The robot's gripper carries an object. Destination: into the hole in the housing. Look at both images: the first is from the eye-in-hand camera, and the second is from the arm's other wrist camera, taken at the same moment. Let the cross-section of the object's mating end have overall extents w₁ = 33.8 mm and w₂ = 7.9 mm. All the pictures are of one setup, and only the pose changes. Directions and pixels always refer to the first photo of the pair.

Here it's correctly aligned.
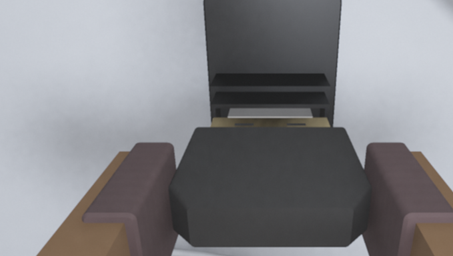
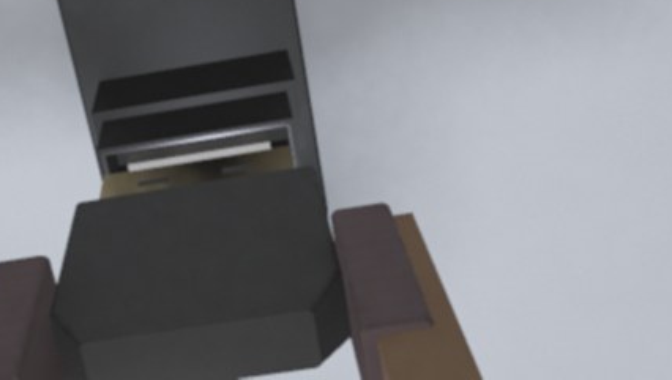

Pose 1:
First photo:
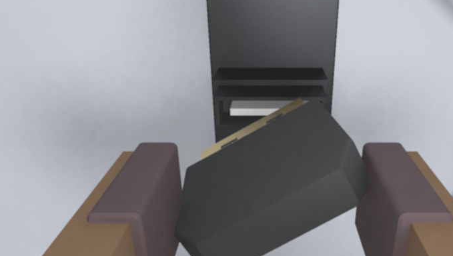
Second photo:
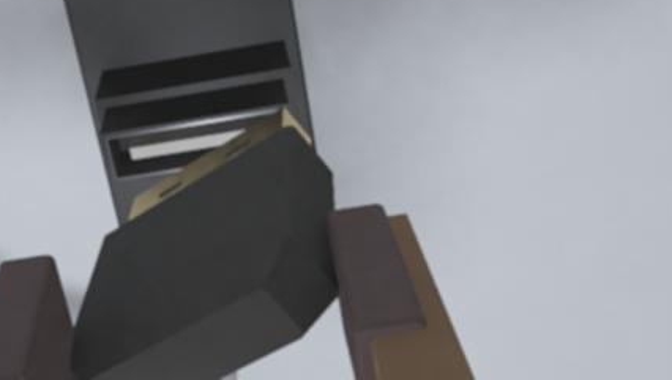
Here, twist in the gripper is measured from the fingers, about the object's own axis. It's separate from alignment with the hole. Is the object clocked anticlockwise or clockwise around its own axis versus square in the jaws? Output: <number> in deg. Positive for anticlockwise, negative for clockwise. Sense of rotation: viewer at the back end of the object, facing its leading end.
28
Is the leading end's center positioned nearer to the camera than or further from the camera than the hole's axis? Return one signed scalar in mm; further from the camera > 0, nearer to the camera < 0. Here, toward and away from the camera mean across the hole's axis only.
1.8
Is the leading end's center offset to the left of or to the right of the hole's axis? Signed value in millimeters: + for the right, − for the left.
-4.1
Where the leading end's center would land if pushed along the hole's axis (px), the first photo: (258, 117)

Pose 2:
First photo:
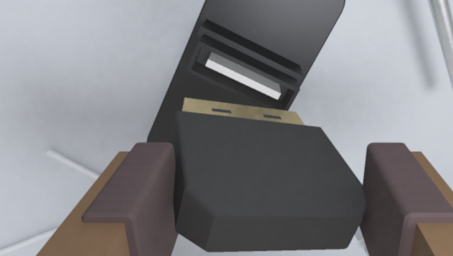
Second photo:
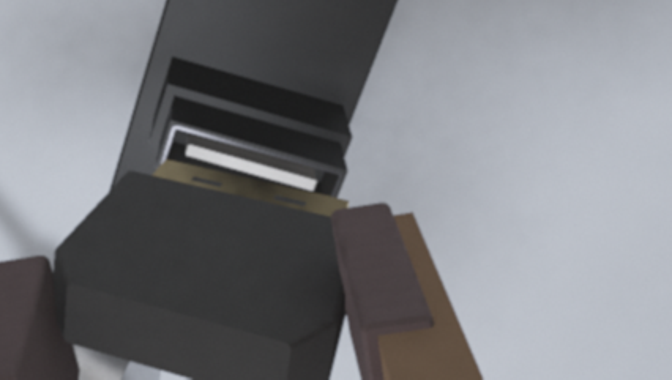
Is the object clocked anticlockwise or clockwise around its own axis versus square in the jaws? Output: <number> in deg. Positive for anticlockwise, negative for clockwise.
-17
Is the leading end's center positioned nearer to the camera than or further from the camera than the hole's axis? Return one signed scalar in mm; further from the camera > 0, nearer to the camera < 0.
4.9
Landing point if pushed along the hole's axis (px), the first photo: (242, 94)
